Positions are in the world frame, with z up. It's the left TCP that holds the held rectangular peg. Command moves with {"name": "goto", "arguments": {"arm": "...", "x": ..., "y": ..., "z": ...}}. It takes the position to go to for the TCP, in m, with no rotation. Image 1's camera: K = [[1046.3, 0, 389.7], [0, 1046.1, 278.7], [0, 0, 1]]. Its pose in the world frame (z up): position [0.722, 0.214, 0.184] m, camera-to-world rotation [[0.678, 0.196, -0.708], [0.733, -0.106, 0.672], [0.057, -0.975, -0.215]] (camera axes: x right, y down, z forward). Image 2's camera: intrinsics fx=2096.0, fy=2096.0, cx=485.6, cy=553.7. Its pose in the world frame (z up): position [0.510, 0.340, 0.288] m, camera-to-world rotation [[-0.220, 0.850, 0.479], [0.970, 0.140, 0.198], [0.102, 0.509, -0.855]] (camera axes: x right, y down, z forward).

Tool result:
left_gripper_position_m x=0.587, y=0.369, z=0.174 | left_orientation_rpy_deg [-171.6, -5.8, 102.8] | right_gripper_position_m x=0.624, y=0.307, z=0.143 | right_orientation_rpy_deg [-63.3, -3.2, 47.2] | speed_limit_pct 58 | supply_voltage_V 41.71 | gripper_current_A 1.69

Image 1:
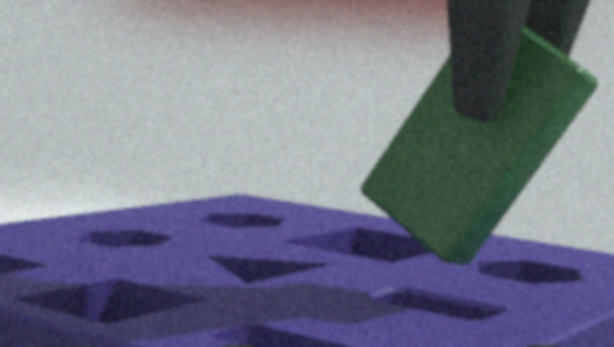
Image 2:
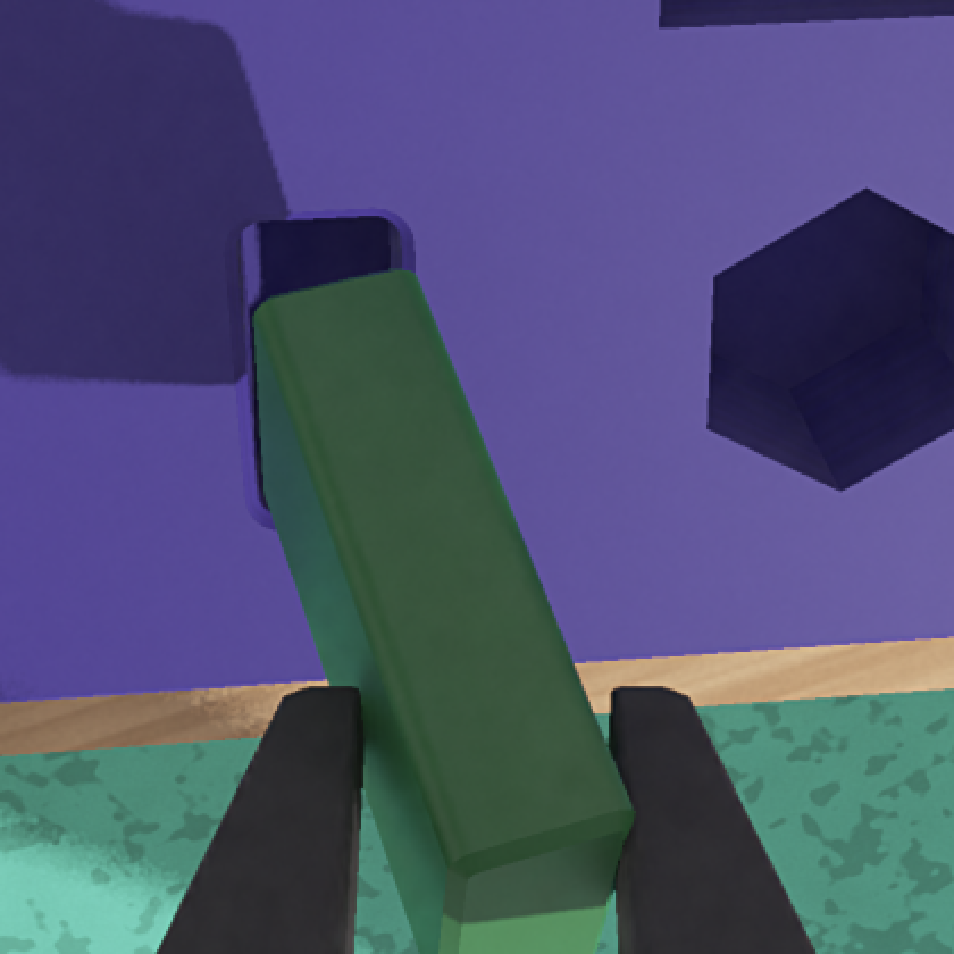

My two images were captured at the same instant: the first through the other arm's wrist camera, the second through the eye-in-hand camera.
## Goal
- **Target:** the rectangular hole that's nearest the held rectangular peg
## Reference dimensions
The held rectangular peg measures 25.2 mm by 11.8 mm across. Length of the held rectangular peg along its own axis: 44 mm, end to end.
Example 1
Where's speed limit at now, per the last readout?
58%

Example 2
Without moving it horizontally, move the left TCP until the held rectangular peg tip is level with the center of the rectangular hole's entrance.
{"name": "goto", "arguments": {"arm": "left", "x": 0.587, "y": 0.369, "z": 0.160}}

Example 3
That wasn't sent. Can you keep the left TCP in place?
{"name": "goto", "arguments": {"arm": "left", "x": 0.587, "y": 0.369, "z": 0.174}}
